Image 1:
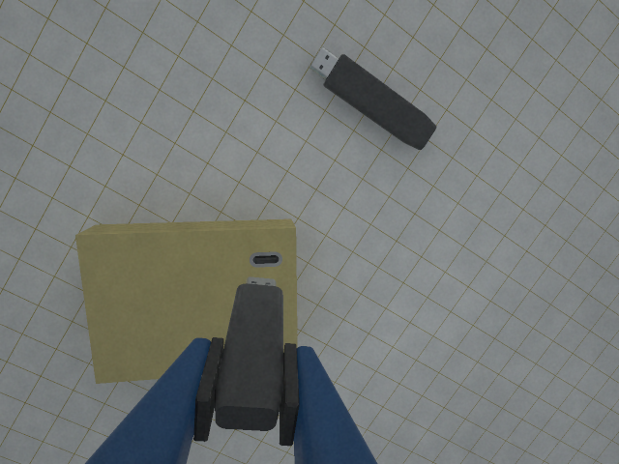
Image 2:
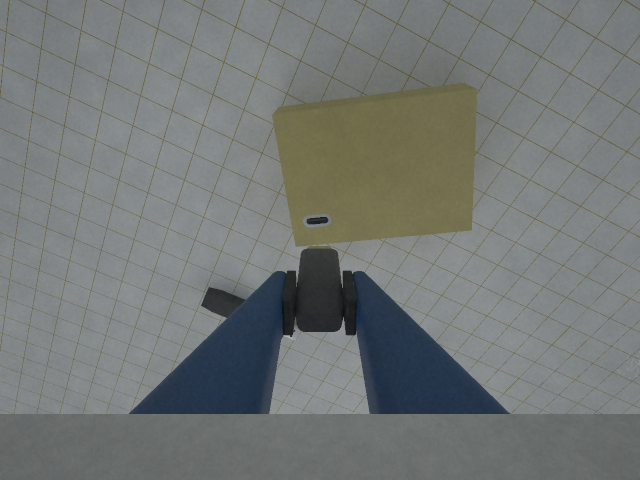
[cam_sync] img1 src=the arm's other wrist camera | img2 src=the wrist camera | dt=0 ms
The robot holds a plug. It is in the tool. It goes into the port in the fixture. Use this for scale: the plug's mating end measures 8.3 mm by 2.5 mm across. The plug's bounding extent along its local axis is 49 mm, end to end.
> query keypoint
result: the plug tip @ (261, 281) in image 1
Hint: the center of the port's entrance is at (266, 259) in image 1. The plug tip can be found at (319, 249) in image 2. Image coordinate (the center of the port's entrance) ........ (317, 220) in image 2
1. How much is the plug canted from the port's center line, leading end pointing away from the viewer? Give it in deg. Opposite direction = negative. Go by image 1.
-8
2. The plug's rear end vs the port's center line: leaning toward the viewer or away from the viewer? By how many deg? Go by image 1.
Away, 8°
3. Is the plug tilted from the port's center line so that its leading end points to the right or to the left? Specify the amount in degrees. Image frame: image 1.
Right, 5°
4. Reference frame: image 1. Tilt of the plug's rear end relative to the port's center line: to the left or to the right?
Left
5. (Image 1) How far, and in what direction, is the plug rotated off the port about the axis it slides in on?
7 degrees clockwise
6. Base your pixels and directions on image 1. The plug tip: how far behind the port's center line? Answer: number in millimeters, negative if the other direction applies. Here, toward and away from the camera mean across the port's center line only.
-0.4
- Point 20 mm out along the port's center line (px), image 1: (268, 279)
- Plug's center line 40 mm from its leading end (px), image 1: (250, 382)
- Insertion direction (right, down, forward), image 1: [-0.13, -0.22, 0.97]
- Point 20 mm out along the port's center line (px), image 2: (313, 245)
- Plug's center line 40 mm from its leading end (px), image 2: (319, 304)
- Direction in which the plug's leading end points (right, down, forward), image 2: [0.00, -0.33, 0.94]
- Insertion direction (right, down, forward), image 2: [0.05, -0.47, 0.88]
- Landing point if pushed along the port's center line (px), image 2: (322, 220)
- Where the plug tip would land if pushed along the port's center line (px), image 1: (259, 258)
